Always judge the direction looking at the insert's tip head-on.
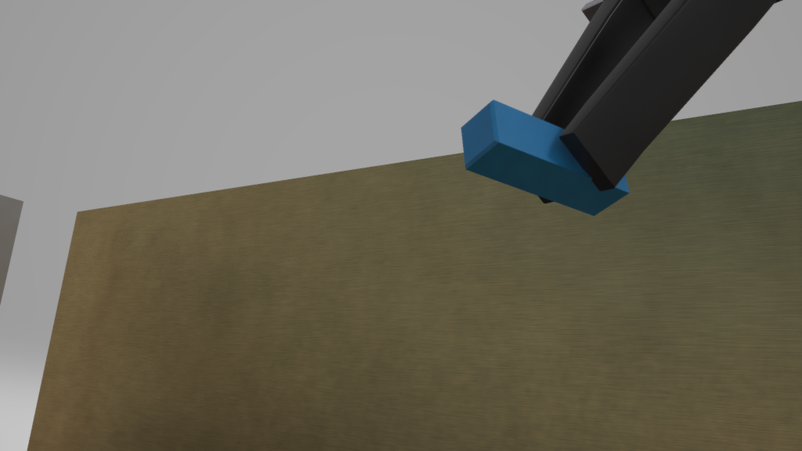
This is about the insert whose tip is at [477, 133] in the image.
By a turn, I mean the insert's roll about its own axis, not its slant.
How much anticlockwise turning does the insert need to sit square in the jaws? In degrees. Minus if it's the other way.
-20
